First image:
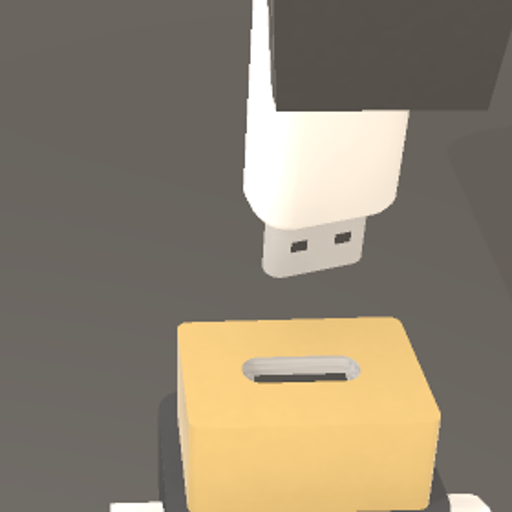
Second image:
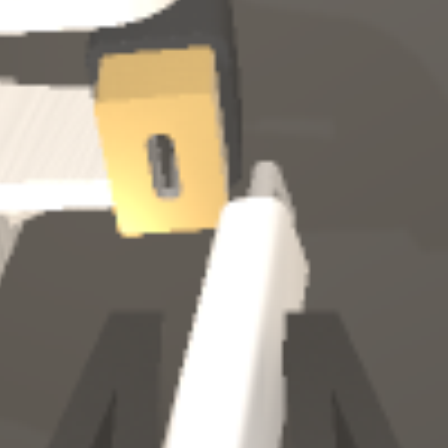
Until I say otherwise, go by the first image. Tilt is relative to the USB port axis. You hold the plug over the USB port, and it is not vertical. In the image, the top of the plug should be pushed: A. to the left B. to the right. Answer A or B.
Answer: A
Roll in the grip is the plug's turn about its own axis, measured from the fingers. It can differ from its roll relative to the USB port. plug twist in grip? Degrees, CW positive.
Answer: -18°
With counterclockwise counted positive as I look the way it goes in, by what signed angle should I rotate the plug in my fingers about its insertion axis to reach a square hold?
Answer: -18°
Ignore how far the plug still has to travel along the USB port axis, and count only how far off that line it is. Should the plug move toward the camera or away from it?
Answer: toward
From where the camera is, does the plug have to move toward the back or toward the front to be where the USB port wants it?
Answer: front
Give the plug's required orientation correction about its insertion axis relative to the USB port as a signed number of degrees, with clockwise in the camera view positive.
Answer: 12°
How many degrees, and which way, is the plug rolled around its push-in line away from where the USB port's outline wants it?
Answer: 12° counterclockwise.
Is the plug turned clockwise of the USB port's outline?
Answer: No.
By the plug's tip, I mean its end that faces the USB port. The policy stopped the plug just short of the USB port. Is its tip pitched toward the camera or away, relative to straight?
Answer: Its tip is pitched away from the camera.
